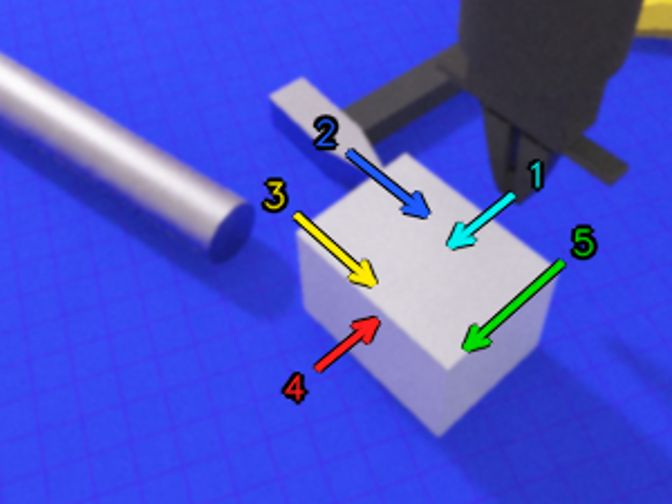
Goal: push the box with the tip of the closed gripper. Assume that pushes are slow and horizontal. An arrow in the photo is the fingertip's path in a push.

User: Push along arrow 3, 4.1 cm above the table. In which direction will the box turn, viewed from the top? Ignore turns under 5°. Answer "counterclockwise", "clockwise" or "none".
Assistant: counterclockwise
